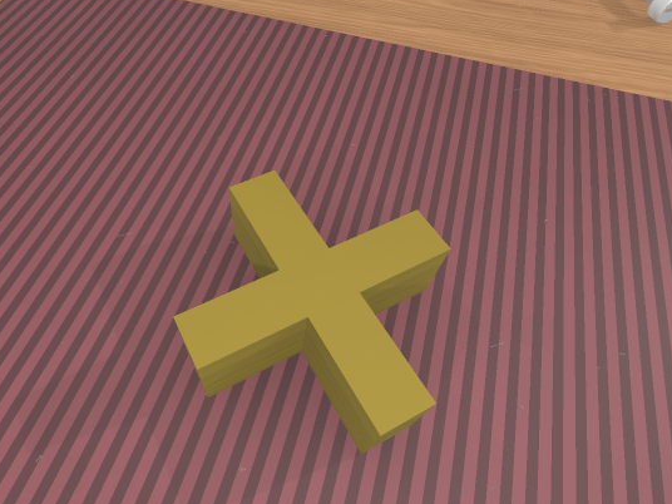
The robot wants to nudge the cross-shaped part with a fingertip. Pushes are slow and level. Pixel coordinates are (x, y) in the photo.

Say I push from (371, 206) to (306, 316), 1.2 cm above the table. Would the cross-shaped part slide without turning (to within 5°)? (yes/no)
yes
